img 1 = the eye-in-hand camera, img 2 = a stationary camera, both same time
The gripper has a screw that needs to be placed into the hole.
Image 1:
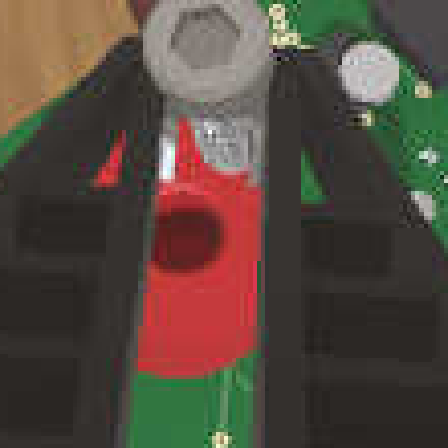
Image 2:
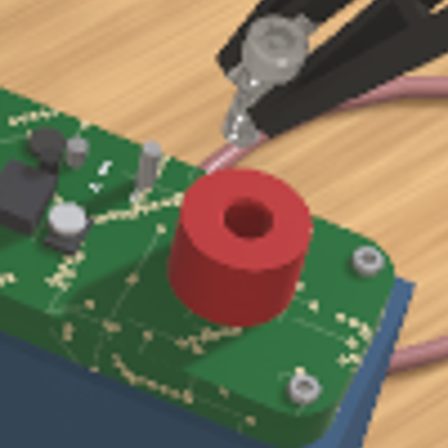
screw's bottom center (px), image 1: (233, 140)
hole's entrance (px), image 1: (181, 228)
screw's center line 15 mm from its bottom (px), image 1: (217, 81)
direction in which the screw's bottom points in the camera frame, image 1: [0.01, 0.29, 0.96]
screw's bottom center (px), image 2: (239, 132)
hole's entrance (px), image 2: (246, 218)
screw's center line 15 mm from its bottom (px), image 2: (263, 75)
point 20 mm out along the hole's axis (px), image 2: (268, 135)
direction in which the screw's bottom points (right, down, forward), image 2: [-0.18, 0.55, 0.81]
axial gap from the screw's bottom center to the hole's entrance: 17.4 mm
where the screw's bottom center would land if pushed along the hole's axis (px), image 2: (221, 204)
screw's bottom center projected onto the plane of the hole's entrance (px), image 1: (226, 204)
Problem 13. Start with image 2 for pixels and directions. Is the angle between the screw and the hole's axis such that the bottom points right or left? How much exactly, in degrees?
left, 6°
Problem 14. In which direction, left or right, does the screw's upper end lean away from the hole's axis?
right
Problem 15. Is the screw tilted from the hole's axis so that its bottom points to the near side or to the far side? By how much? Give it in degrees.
far side, 4°
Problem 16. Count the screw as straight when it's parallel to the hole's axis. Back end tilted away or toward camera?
toward
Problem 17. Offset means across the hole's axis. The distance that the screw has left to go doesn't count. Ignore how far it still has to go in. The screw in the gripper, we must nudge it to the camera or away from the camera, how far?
To the camera, 1.6 mm.
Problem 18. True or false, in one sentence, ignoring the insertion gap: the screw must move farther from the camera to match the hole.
False, it must not move farther from the camera.
